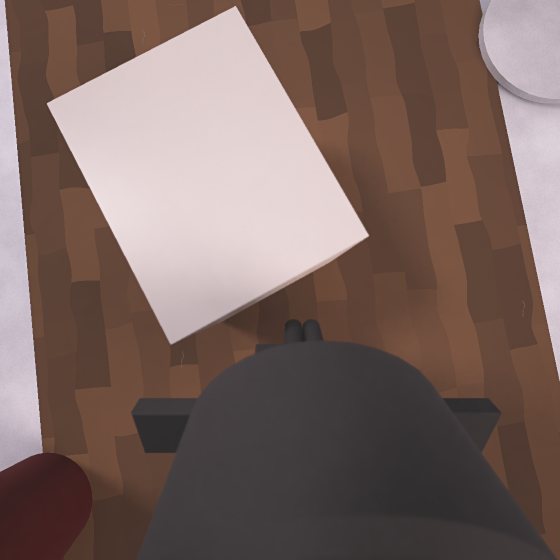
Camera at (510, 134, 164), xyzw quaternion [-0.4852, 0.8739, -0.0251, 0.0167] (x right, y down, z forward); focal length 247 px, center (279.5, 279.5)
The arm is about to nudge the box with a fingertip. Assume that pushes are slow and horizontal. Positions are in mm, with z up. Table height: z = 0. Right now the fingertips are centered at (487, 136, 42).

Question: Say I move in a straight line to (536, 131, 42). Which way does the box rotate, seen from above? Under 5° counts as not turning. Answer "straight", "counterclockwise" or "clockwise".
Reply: straight

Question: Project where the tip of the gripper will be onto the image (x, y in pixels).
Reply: (258, 247)
